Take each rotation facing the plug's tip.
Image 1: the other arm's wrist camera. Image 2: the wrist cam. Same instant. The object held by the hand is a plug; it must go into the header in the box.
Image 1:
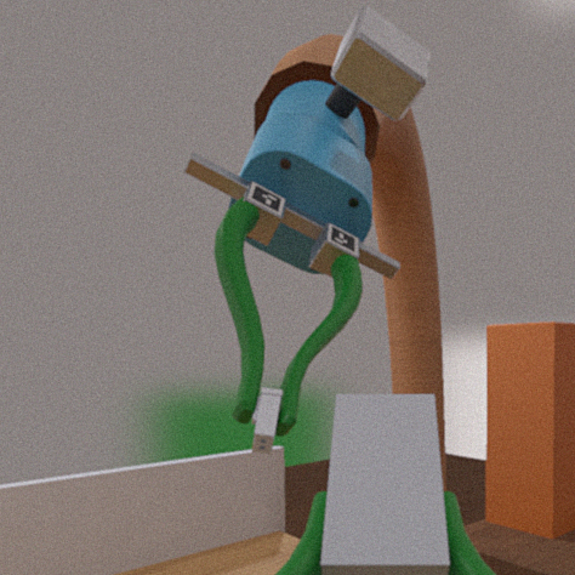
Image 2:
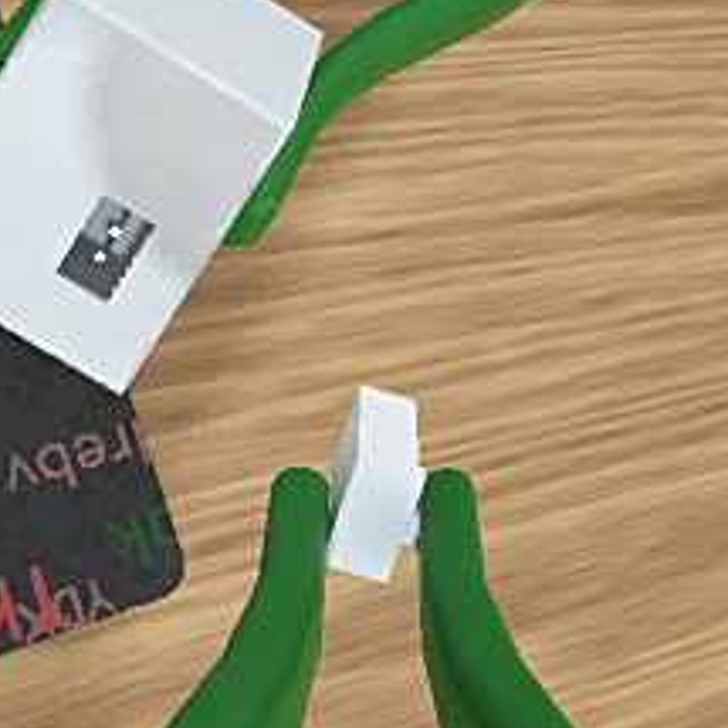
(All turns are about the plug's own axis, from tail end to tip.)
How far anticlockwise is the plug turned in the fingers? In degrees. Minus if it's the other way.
17.7
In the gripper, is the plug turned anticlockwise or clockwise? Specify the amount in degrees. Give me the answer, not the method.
17.7° anticlockwise
